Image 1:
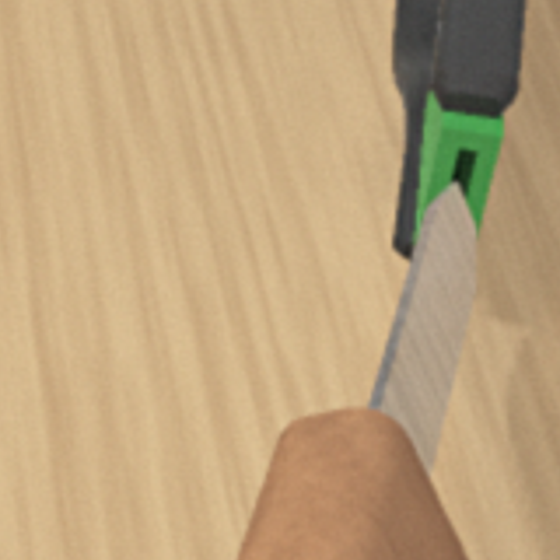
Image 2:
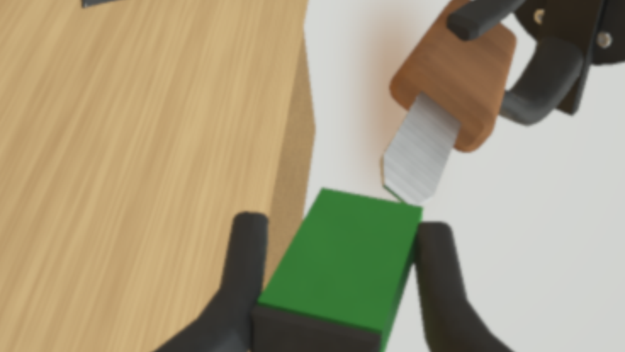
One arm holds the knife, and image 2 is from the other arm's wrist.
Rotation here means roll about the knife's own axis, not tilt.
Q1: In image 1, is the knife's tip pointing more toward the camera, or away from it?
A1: away

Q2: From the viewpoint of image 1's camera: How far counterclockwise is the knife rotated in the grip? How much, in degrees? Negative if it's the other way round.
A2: 27.7

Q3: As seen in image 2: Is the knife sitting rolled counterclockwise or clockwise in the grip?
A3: clockwise

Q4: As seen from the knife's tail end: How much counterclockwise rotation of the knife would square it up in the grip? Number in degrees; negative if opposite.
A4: -27.7

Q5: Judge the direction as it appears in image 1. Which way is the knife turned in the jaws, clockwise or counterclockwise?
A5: counterclockwise
